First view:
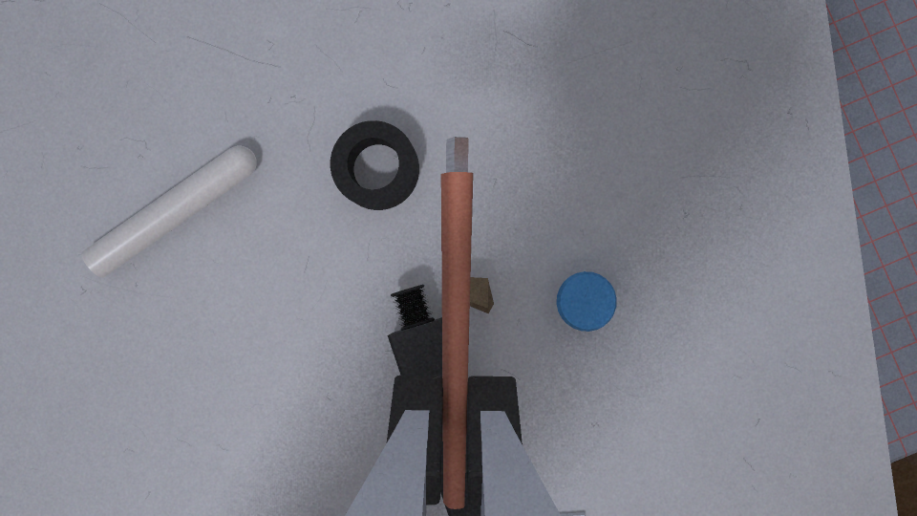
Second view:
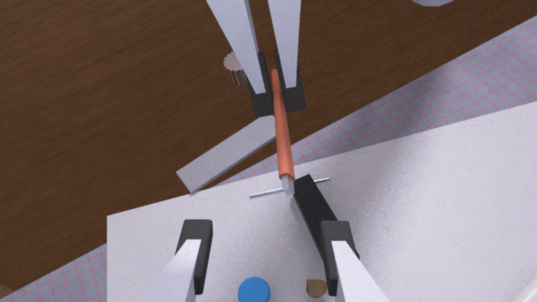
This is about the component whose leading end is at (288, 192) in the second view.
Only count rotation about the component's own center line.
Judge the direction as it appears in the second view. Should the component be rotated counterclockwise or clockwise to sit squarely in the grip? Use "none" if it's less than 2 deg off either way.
clockwise
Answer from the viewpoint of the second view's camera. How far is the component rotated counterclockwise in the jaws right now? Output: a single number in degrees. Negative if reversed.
20
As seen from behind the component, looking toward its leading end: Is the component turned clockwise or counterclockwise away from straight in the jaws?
clockwise
